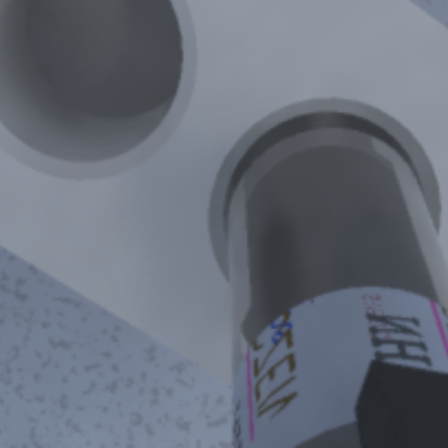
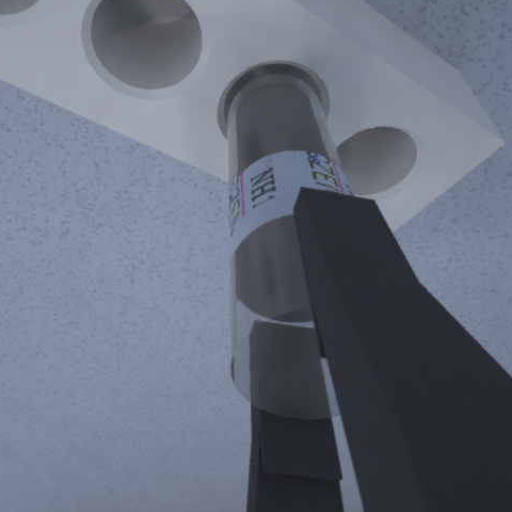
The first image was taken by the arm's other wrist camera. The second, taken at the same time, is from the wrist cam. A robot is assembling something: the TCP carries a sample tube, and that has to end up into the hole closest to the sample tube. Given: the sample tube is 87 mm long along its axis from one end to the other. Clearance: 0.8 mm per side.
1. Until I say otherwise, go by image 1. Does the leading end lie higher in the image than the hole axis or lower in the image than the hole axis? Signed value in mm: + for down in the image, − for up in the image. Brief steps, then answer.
Leading end at (324, 221), hole at (323, 220)
Gap along the axis ≈ 2.5 mm
Pushed straight in, it lands at (323, 217)
Its miss has a component of 2.9 px up in the image
Scale that way ≈ 7.29 px/mm
Offset = 2.9 / 7.29 = 0.4 mm
Final answer: -0.4

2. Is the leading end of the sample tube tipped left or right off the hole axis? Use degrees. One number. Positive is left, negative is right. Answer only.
+2

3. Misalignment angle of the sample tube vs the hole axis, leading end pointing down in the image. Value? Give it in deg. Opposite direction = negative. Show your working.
Leading end at (324, 221)
30 mm back along its center line: (346, 334)
If it were straight, that would be at (338, 288)
The difference has a component of 47.4 px down in the image
At about 8.57 px/mm, that's 47.4 / 8.57 = 5.5 mm
Its rear end leans asin(5.5 / 30) = 11° that way, so its leading end points up in the image
Final answer: -11

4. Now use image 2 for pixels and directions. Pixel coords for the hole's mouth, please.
(273, 112)

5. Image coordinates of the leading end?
(274, 119)

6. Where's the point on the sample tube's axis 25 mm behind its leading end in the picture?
(282, 163)

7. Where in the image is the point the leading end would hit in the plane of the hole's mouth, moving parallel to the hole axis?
(273, 114)
